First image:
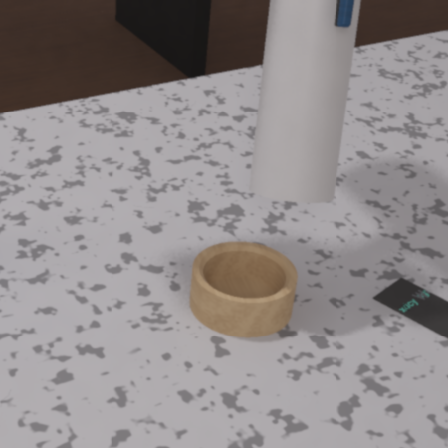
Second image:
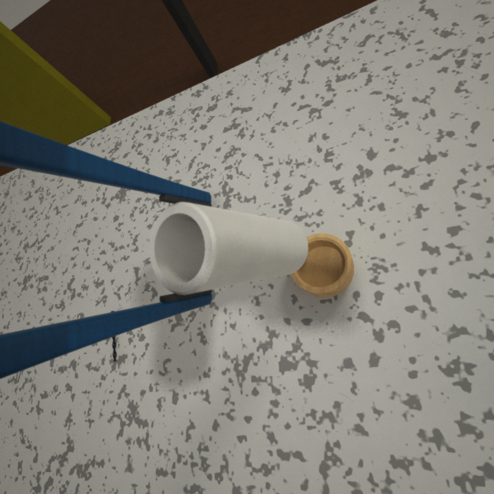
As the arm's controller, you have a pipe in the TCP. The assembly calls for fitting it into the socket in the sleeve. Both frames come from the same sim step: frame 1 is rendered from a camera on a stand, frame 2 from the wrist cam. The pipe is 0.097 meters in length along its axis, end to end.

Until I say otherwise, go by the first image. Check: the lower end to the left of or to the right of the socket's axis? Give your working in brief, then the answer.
Lower end at [291, 193], socket at [244, 270]
Gap along the axis ≈ 39.4 mm
Pushed straight in, it lands at [280, 264]
Its miss has a component of 34.4 px to the right
Scale that way ≈ 2.16 px/mm
Offset = 34.4 / 2.16 = 15.9 mm
=> right
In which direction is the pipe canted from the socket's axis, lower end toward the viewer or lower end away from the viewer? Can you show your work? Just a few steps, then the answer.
If it were straight, the pipe would be seen about 60° from end-on
It's seen about 79° from end-on
Its upper end leans 79 - 60 = 19° away from the viewer, so its lower end points toward the viewer
=> toward
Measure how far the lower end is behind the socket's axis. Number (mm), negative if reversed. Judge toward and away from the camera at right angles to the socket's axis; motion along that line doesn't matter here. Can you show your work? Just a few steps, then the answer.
The first image: lower end at [291, 193], socket at [244, 270]
The second image: lower end at [282, 247], socket at [319, 262]
Let g be the gap along the axis, d the offset away from the first image's camera, and s the offset to the right in the first image
s ≈ 15.9 mm
In the first image it looks 37.0 mm out along the axis: 0.82 g + 0.58 d - 0.01 s = 37.0
In the second image it looks -15.2 mm across the axis (right is positive): -0.88 d - 0.48 s = -15.2
Solving: g = 39.2 mm, d = 8.6 mm
=> 8.6
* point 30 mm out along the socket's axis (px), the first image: [251, 216]
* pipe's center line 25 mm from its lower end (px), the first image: [297, 138]
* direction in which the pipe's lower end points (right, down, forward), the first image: [-0.08, 0.97, 0.25]
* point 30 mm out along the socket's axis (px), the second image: [311, 250]
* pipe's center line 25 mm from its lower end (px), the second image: [264, 247]
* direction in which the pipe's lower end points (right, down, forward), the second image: [0.54, 0.00, 0.84]
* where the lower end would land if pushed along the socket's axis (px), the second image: [296, 262]
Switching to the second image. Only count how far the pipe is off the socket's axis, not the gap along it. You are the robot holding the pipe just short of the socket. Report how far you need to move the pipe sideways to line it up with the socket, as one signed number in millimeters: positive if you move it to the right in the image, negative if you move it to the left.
+18.0 mm
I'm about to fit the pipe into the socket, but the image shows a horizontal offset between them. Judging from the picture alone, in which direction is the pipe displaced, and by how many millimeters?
Left, 18.0 mm.
